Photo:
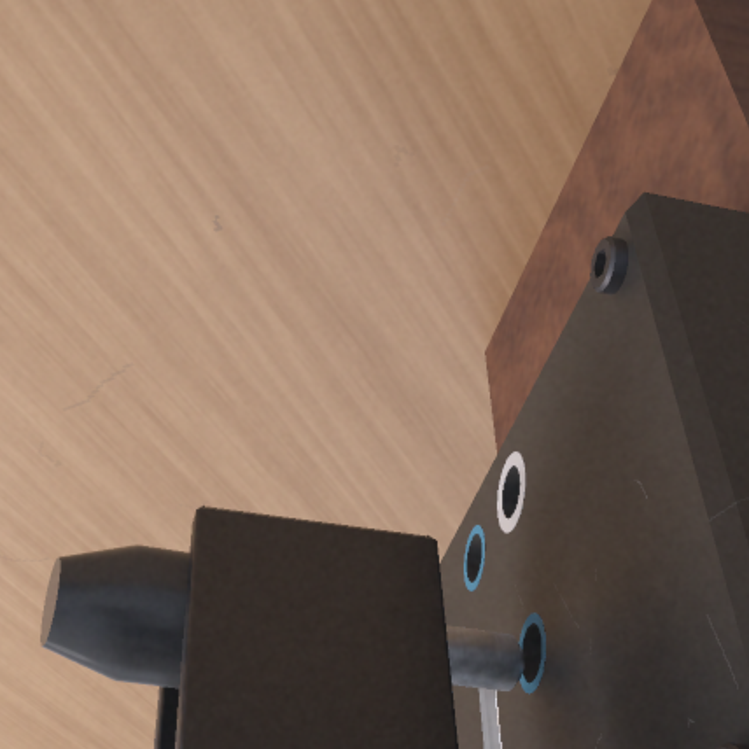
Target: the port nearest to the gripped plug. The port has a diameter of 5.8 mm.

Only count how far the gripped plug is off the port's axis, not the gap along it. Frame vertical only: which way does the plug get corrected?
Toward the top

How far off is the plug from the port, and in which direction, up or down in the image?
1.3 mm down

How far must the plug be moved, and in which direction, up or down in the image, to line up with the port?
1.3 mm up

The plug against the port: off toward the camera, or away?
away

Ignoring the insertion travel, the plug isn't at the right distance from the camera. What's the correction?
Bring it closer to the camera.

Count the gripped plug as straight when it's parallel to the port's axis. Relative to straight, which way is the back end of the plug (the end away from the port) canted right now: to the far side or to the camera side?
Camera side

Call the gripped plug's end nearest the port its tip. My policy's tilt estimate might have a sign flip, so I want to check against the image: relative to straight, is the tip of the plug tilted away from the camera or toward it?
The tip is tilted away from the camera.

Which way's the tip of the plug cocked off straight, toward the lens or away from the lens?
Away
